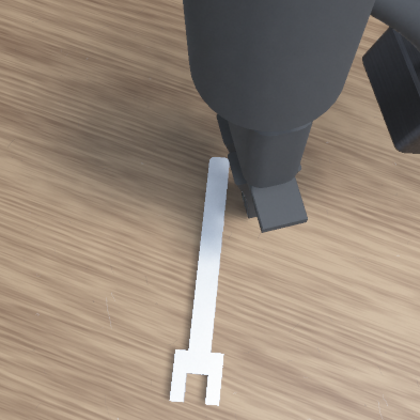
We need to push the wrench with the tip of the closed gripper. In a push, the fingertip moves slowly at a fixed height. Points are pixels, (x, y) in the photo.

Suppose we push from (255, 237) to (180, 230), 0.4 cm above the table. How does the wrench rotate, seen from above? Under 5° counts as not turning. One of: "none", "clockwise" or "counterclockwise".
counterclockwise
